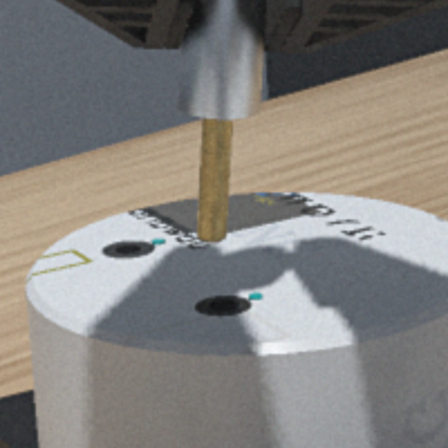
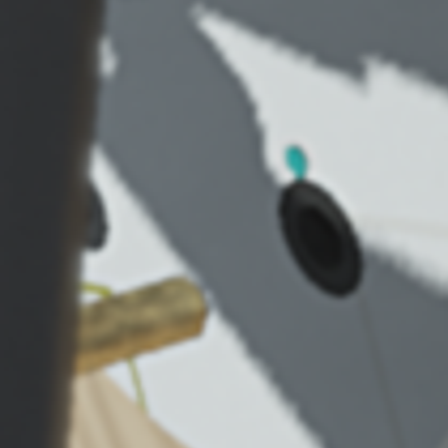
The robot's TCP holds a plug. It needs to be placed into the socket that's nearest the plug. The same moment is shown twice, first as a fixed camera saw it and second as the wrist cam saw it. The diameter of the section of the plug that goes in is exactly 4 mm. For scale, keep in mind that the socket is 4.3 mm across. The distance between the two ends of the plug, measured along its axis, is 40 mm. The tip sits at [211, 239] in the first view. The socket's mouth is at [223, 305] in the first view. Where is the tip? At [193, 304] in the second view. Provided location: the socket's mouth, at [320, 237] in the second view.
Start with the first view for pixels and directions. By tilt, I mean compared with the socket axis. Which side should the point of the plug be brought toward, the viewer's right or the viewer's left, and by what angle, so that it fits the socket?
The viewer's right, 6°
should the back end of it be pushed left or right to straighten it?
left
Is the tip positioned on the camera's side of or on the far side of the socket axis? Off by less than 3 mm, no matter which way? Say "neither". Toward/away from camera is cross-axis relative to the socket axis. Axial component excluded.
neither
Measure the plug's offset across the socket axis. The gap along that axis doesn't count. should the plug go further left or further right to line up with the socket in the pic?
further right
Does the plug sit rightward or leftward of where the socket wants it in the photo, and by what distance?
Leftward, 1.1 mm
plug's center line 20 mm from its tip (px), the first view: [219, 93]
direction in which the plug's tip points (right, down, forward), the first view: [-0.03, 0.96, 0.27]
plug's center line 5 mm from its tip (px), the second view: [124, 326]
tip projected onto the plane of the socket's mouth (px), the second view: [320, 252]
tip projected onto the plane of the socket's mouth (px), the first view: [215, 306]
